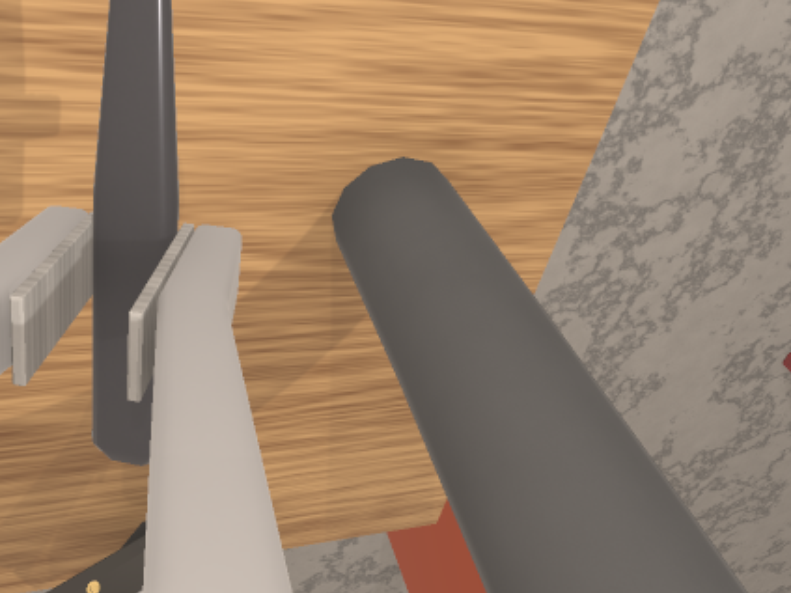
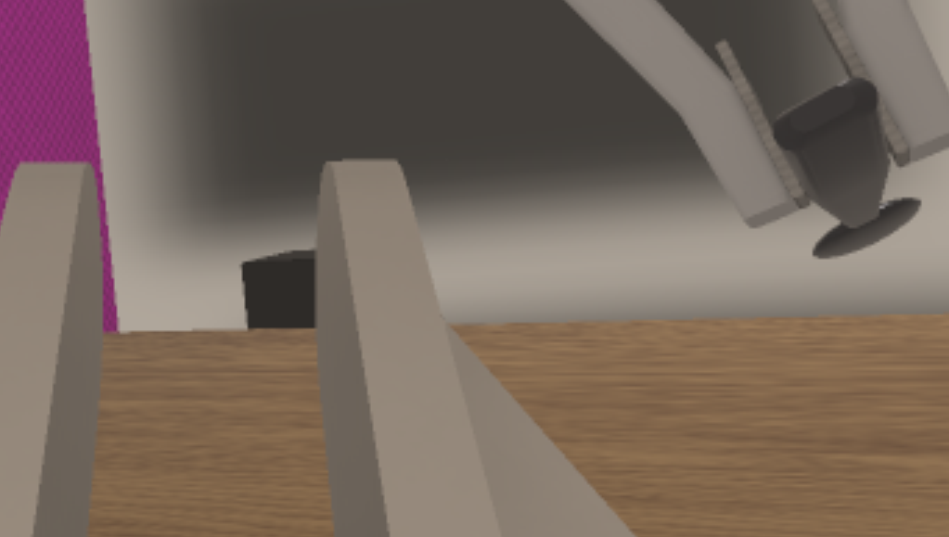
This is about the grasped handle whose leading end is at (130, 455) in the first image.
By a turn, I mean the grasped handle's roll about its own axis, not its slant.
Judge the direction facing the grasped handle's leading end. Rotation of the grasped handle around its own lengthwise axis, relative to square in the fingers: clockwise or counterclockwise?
Counterclockwise
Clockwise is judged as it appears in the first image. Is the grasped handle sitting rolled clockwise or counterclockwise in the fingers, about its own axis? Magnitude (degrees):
5 degrees clockwise
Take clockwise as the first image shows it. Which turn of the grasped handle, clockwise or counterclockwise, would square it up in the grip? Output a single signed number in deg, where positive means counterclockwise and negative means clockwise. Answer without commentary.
5
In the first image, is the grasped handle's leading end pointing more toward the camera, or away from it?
Away
